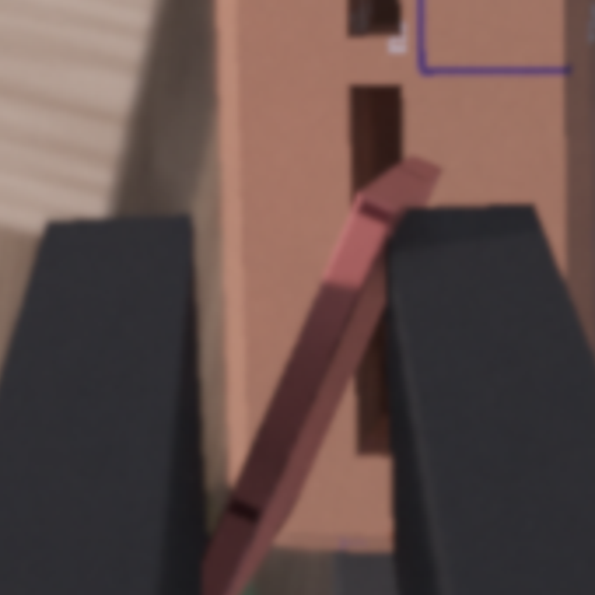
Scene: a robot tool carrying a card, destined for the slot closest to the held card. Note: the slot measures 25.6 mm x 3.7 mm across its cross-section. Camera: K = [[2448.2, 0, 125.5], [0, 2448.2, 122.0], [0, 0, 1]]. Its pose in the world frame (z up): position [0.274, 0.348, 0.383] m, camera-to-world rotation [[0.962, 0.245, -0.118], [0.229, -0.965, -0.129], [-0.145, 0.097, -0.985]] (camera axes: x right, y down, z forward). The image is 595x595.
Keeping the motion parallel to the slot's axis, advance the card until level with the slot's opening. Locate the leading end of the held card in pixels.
(377, 302)
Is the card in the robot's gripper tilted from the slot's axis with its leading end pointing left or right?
Left
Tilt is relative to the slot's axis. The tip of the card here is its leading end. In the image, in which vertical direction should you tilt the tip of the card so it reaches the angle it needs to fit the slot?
Up
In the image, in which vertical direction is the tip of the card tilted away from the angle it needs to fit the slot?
Down
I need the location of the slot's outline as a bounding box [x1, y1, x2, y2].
[347, 83, 410, 458]
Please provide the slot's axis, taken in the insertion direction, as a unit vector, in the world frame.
[0.09, 0.03, -1.00]
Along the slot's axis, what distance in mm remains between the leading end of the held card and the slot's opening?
Hard to tell when looking along the axis: about 1 to 18 mm. A side view would settle it.
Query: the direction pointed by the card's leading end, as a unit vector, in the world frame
[0.06, -0.03, -1.00]
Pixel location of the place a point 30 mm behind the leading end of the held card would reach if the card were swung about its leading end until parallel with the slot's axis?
(266, 444)
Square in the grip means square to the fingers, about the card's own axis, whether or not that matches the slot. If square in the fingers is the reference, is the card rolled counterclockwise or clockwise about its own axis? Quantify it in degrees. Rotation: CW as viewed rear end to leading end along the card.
Clockwise, 25.3 degrees
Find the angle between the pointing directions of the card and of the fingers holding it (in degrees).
13.8 degrees
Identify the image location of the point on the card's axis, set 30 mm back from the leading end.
(289, 411)
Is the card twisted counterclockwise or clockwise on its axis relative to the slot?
Clockwise
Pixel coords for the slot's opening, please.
(379, 272)
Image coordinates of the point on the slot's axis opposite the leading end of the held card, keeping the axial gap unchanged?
(354, 301)
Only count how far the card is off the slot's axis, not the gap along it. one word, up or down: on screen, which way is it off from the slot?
down
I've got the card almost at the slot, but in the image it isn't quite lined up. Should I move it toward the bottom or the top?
top
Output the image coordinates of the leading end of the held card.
(353, 333)
